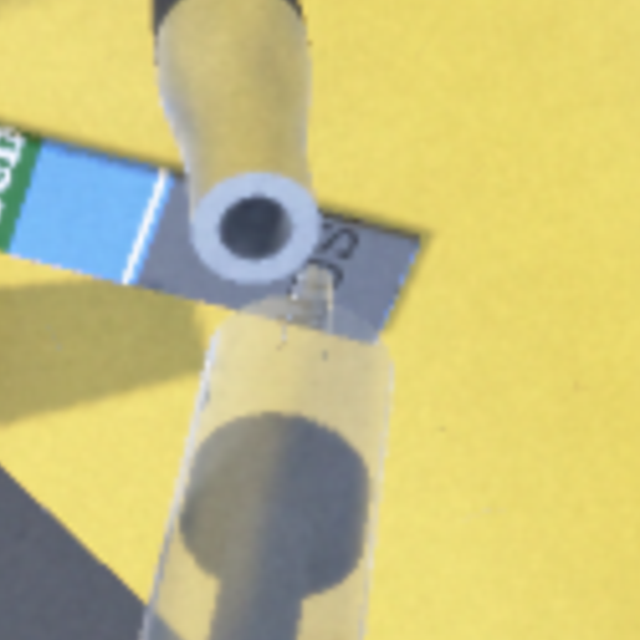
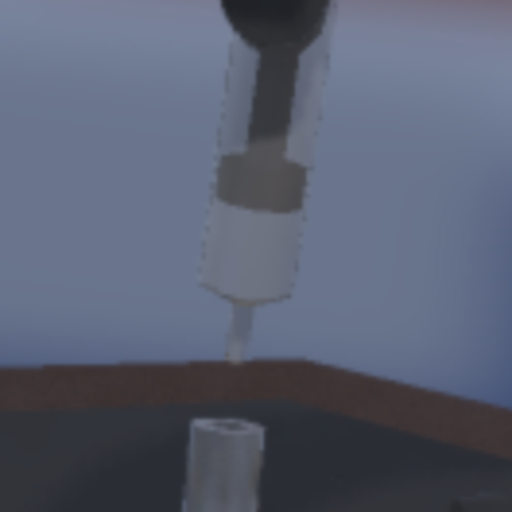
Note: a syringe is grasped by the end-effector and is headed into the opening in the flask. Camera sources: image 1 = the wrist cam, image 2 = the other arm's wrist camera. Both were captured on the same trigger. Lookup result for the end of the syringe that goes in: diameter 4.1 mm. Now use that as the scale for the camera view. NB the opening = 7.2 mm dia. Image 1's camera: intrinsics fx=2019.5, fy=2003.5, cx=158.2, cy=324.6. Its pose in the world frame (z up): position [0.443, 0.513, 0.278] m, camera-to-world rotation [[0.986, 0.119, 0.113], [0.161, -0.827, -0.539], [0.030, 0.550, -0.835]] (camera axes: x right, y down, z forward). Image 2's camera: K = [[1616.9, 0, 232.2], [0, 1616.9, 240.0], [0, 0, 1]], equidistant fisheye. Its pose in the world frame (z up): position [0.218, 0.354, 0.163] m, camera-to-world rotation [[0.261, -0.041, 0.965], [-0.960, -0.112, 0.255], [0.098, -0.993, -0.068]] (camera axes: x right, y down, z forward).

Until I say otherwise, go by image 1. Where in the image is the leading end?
[315, 281]

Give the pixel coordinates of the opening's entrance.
[255, 228]

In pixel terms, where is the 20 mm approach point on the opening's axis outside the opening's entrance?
[272, 346]

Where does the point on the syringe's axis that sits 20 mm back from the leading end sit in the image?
[291, 420]

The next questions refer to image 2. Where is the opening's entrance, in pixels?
[228, 425]

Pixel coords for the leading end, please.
[234, 360]

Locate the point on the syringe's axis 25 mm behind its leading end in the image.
[256, 217]

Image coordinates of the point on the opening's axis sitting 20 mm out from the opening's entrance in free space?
[240, 305]

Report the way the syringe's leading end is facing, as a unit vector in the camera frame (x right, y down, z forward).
[-0.14, 0.96, 0.26]

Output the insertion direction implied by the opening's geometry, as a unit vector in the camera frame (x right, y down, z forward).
[-0.10, 0.99, 0.07]

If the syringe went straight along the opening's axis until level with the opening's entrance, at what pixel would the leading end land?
[229, 420]

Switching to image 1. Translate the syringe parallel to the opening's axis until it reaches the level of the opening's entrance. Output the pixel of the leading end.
[305, 224]

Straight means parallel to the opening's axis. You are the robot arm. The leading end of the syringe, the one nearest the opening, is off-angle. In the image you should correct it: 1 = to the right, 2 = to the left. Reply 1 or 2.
2

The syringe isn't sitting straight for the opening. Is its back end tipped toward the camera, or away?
Away

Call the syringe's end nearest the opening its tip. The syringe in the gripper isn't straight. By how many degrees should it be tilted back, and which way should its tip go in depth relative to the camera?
2°, tip away from the camera

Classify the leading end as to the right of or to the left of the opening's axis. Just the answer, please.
Right

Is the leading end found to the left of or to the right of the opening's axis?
Right

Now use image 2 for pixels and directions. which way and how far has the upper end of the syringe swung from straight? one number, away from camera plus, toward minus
-11°

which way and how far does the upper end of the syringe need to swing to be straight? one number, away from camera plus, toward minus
+11°
